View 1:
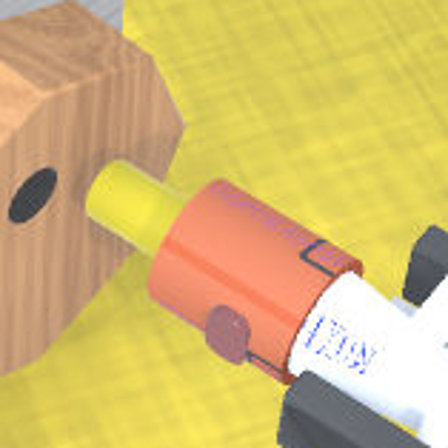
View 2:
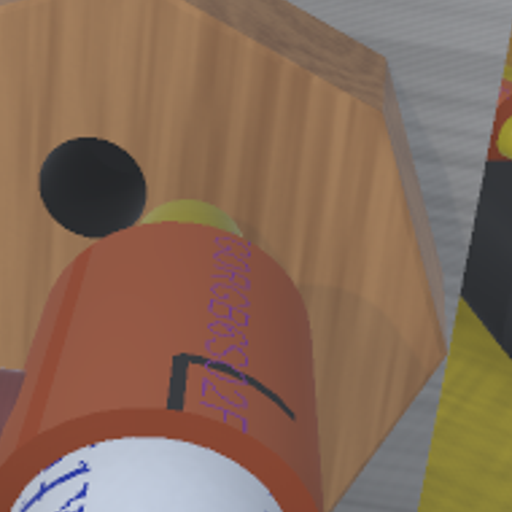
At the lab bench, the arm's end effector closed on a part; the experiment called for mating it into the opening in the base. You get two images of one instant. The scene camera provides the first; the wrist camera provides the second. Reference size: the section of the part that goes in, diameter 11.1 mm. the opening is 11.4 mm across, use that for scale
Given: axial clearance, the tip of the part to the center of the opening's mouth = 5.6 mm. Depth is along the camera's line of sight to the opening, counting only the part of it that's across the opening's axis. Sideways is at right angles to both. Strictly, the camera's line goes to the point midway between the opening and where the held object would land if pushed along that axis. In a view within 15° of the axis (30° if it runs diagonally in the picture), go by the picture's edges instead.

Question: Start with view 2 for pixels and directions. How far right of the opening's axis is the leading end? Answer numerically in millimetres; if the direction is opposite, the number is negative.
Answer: 11.3
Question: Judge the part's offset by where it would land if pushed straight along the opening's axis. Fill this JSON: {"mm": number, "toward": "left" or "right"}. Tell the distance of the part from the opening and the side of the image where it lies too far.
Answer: {"mm": 11.3, "toward": "right"}
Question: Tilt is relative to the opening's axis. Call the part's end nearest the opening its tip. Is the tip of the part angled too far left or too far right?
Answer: Too far left
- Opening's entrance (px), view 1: [32, 195]
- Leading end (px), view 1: [104, 186]
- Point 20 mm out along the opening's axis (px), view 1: [120, 266]
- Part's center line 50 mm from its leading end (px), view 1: [358, 345]
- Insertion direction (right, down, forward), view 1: [-0.68, -0.52, 0.52]
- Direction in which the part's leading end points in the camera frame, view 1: [-0.76, -0.46, 0.46]
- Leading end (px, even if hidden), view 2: [188, 247]
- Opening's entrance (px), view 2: [92, 188]
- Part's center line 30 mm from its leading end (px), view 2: [164, 431]
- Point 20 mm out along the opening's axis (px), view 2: [35, 280]
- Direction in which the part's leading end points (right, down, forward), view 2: [-0.01, -0.37, 0.93]
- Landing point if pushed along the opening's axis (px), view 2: [198, 223]
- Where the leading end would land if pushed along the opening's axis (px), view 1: [80, 168]
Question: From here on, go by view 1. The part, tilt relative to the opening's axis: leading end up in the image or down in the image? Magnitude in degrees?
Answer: Down, 6°
